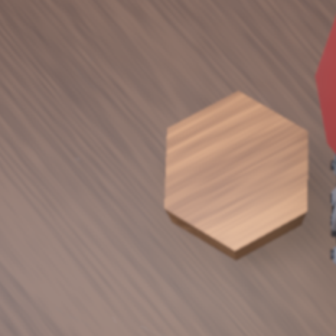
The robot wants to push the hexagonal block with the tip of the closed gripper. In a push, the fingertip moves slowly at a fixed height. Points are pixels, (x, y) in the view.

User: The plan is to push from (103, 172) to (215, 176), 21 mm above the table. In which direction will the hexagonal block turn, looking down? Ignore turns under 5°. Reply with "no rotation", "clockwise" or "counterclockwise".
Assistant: no rotation
